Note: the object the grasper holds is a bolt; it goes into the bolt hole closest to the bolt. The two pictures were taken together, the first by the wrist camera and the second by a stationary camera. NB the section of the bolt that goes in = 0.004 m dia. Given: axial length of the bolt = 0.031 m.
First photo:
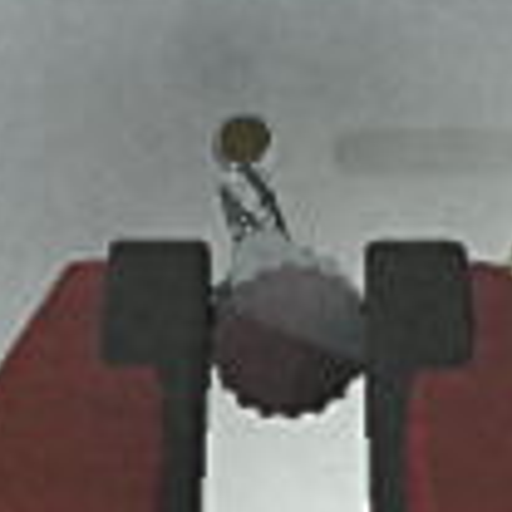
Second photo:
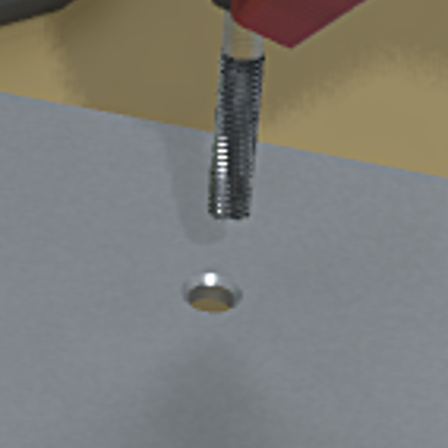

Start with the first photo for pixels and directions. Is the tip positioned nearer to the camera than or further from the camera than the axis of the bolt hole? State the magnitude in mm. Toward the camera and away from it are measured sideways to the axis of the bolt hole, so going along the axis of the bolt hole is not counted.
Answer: 0.8 mm further
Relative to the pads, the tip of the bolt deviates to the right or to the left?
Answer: Left
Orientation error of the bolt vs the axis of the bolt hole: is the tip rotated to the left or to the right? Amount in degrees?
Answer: 6 degrees left
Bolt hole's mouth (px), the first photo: (244, 142)
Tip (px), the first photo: (243, 184)
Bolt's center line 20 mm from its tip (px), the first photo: (270, 276)
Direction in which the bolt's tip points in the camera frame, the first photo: [-0.11, -0.09, 0.99]
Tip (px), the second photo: (228, 212)
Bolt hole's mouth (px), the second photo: (211, 293)
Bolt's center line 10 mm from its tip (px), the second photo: (237, 113)
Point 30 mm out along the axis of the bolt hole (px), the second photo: (242, 14)
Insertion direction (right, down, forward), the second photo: [-0.08, 0.75, 0.65]
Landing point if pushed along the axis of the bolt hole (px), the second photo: (219, 292)
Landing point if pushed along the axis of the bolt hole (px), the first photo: (245, 151)
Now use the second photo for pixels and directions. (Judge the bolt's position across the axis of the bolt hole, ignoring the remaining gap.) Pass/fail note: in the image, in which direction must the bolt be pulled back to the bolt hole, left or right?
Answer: Left
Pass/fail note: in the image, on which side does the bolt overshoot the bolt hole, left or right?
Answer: Right
